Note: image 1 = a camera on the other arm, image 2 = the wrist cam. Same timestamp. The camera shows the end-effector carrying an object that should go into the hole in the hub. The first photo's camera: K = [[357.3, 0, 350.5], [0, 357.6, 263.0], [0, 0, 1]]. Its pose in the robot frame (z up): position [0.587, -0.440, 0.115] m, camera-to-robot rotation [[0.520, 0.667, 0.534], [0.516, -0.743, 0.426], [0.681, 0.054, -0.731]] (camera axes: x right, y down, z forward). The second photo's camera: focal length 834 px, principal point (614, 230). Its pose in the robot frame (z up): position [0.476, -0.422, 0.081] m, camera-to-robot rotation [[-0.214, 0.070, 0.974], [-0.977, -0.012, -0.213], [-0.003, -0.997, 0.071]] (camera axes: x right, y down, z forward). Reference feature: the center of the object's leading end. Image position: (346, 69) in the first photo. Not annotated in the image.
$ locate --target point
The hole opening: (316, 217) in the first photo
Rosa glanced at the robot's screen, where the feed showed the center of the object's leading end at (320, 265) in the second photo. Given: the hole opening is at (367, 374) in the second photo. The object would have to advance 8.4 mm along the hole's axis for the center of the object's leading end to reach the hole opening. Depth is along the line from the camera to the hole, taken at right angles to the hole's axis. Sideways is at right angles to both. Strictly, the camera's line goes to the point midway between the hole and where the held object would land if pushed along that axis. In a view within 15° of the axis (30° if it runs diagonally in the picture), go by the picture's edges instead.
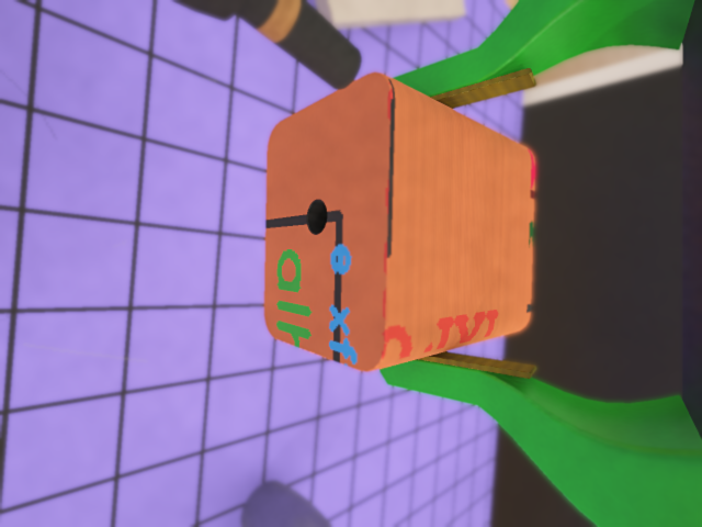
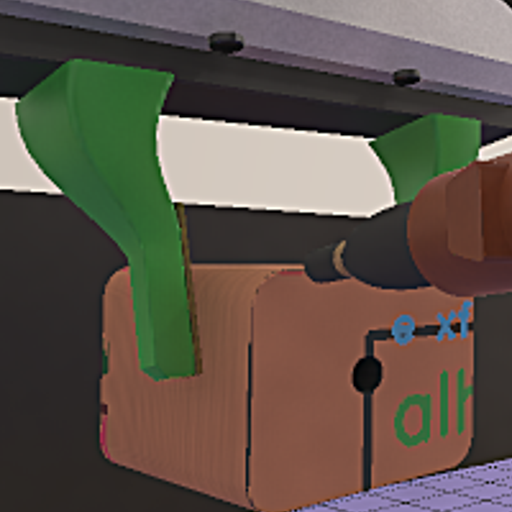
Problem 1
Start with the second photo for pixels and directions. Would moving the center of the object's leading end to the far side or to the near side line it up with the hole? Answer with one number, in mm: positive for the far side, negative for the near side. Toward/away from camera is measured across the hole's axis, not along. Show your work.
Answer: The second photo: leading end at (320, 265), hole at (367, 374)
The first photo: leading end at (346, 69), hole at (316, 217)
Let g be the gap along the axis, d the offset away from the second photo's camera, and s the offset downward in the second photo
s ≈ -14.7 mm
In the second photo it looks -8.8 mm out along the axis: 0.62 g + 0.78 d + 0.07 s = -8.8
In the first photo it looks -1.7 mm out along the axis: 0.82 g + 0.58 s = -1.7
Solving: g = 8.3 mm, d = -16.6 mm
So: 16.6
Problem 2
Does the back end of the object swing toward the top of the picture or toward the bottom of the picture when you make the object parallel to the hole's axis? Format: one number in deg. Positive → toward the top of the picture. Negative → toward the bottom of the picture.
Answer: -5
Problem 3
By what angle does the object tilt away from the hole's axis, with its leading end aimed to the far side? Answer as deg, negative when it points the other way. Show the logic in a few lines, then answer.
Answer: Leading end at (320, 265)
30 mm back along its center line: (444, 238)
If it were straight, that would be at (479, 270)
The difference has a component of 35.5 px to the near side
At about 6.67 px/mm, that's 35.5 / 6.67 = 5.3 mm
Its back end leans asin(5.3 / 30) = 10° that way, so its leading end points to the far side
So: 10
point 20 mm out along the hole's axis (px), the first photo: (187, 202)
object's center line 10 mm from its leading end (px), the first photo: (273, 8)
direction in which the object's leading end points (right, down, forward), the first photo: [0.66, 0.17, 0.73]
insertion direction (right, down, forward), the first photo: [0.75, 0.01, 0.66]
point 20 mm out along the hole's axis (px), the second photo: (458, 387)
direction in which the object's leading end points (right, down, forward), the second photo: [-0.70, 0.13, 0.70]
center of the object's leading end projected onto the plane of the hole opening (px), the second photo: (284, 264)
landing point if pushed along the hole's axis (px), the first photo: (396, 93)
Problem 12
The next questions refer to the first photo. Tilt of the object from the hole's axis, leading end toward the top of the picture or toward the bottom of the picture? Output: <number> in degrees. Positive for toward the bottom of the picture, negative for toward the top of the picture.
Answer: 11
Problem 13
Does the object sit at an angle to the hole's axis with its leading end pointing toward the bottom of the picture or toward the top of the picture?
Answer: down
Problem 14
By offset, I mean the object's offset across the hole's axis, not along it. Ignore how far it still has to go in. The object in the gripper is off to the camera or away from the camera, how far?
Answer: To the camera, 11.2 mm.
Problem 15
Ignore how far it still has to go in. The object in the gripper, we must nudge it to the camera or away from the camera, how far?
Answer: Away from the camera, 11.2 mm.
